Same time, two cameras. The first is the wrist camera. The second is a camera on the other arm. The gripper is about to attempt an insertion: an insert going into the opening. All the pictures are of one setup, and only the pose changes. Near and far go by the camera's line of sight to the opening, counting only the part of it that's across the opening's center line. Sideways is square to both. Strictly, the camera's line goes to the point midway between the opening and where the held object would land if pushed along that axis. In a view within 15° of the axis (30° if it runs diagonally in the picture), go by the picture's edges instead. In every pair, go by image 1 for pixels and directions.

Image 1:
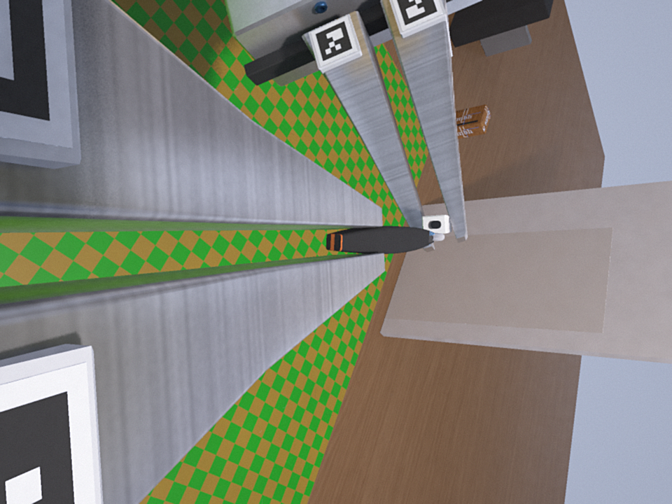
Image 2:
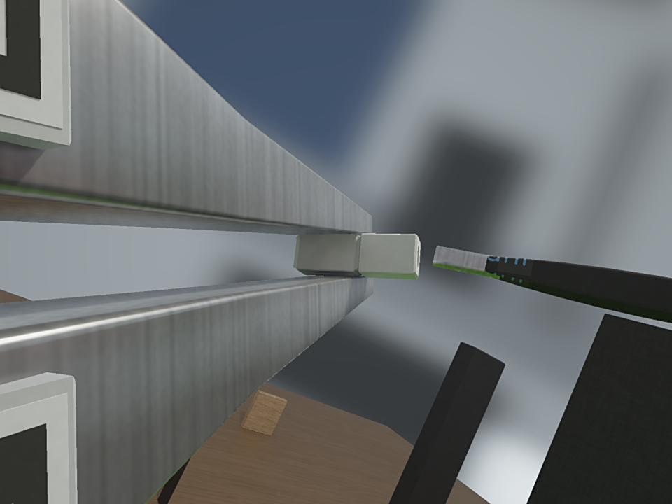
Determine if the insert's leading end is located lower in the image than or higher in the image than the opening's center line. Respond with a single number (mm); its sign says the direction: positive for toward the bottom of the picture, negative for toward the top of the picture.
4

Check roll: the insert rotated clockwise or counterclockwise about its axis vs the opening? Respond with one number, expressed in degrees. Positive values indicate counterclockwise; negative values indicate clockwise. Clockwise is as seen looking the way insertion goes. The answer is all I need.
-7
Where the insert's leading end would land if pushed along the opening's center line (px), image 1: (439, 236)
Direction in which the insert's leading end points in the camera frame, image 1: [0.46, -0.04, 0.89]

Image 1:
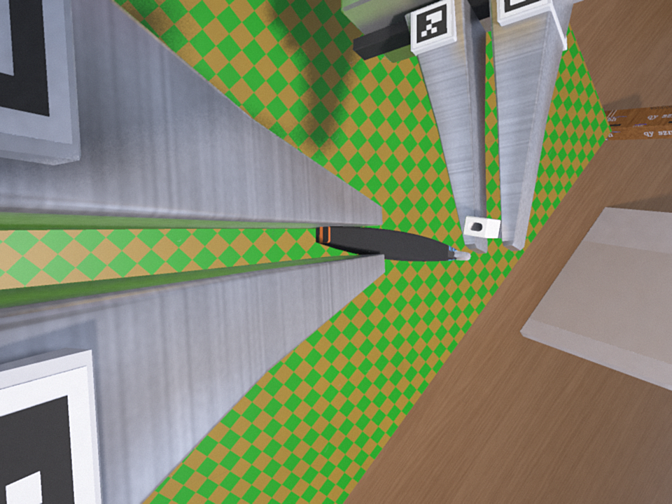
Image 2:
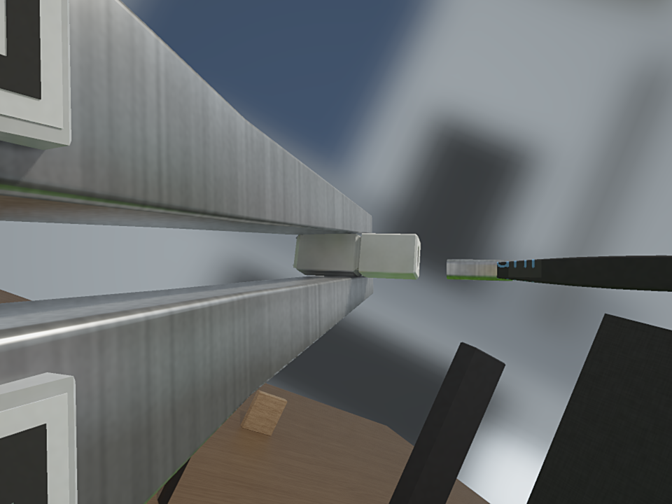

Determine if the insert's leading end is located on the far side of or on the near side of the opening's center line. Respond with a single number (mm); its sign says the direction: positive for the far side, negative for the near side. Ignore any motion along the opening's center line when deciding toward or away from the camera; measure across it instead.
2

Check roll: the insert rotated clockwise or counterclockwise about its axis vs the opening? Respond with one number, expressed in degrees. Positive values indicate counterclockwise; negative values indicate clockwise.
12
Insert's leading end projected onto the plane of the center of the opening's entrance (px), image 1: (470, 256)
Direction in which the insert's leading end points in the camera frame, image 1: [0.59, 0.06, 0.81]

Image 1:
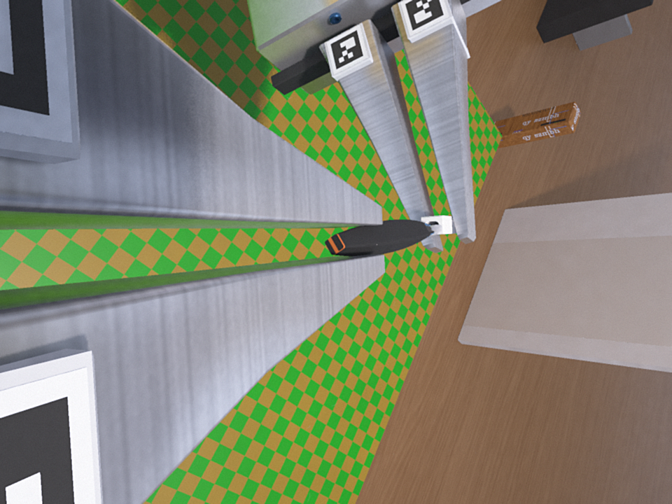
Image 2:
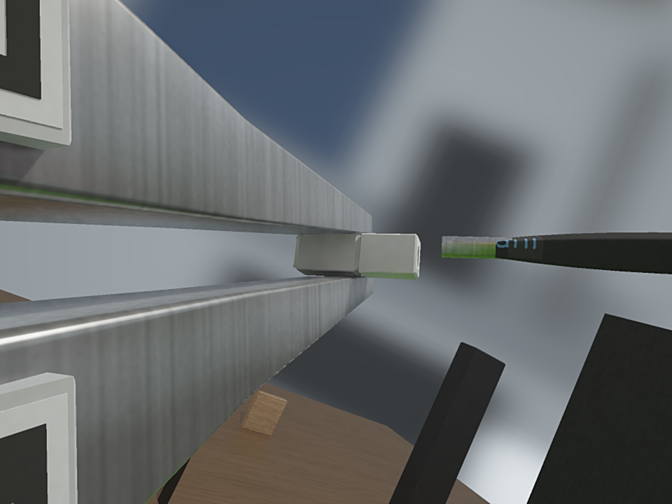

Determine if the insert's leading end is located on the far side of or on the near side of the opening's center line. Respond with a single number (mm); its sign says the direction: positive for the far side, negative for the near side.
-3

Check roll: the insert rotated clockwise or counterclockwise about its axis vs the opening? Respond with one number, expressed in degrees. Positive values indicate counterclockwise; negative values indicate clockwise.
29
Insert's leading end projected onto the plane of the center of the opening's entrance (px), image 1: (440, 229)
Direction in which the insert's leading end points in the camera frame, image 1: [0.45, -0.08, 0.89]

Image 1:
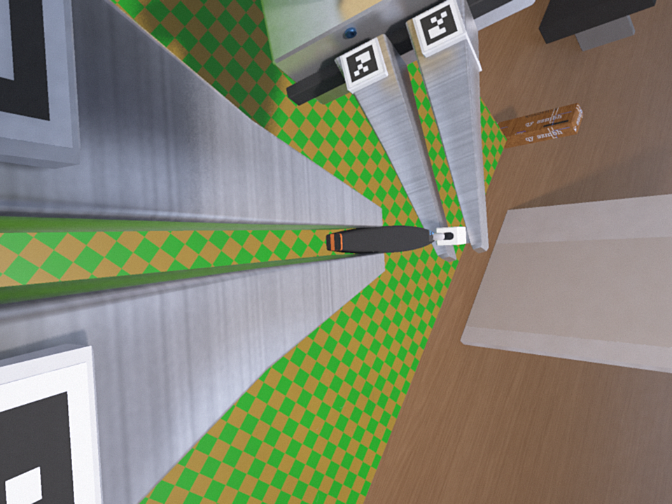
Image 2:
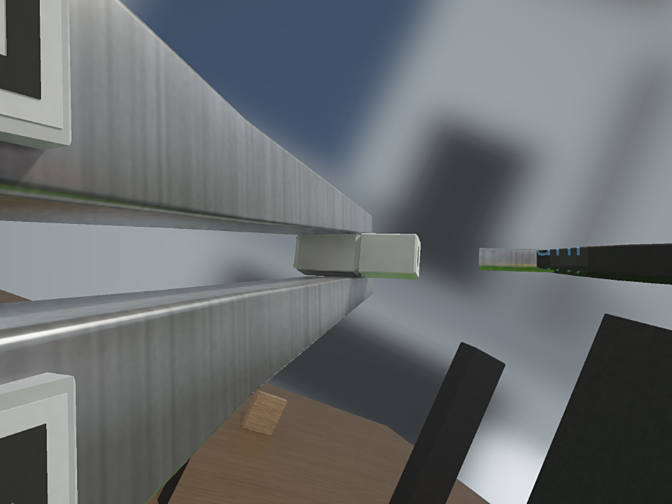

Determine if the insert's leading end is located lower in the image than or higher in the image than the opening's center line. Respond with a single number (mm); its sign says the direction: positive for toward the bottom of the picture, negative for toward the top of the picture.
0

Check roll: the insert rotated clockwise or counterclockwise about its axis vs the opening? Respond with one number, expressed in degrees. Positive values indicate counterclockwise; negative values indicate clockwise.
0
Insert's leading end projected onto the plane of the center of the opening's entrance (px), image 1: (447, 236)
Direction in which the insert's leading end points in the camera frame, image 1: [0.46, -0.04, 0.89]

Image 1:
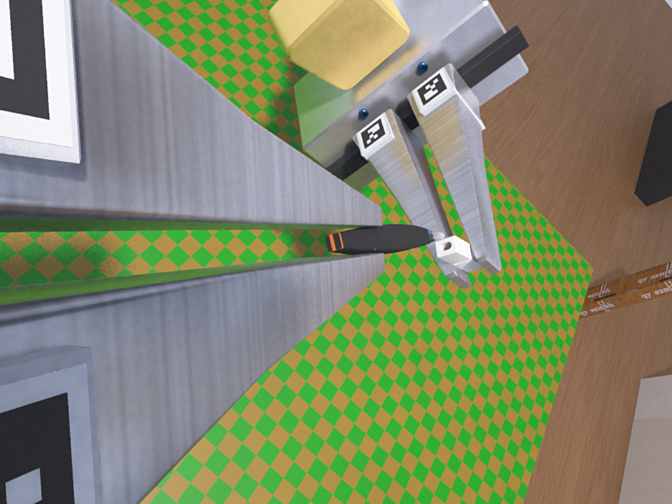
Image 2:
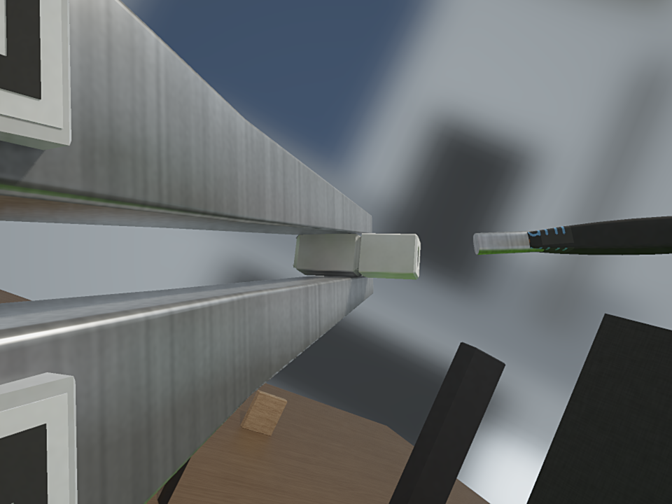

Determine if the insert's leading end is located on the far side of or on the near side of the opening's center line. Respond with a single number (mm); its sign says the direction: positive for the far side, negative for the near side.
-3

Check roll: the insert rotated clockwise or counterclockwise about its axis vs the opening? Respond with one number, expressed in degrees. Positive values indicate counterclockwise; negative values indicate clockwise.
-1
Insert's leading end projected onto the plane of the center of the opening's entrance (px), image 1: (453, 245)
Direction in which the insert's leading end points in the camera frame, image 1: [0.46, -0.04, 0.89]

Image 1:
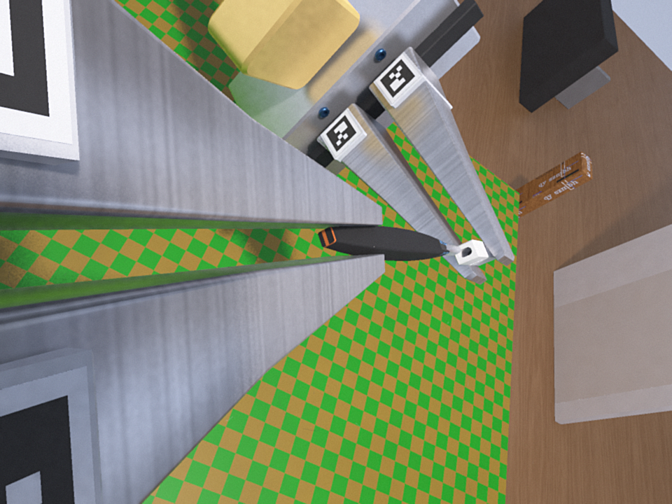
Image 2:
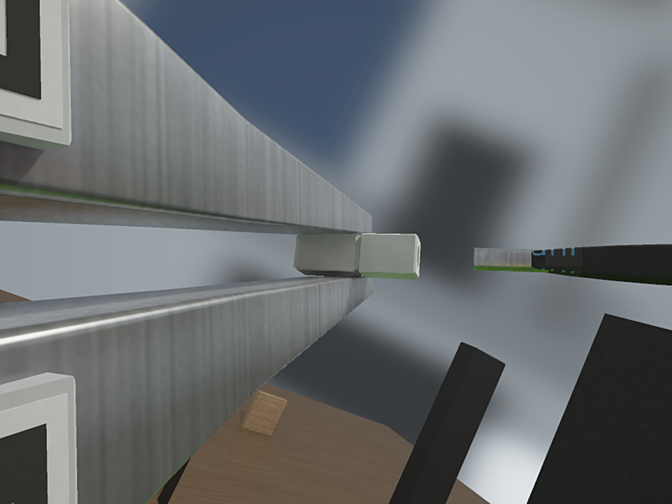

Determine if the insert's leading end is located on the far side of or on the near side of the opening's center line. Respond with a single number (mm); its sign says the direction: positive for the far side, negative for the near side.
0

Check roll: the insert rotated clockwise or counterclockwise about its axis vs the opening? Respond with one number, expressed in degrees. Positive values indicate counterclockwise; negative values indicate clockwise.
0
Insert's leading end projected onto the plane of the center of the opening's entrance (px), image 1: (465, 252)
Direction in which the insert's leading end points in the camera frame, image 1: [0.54, 0.03, 0.84]
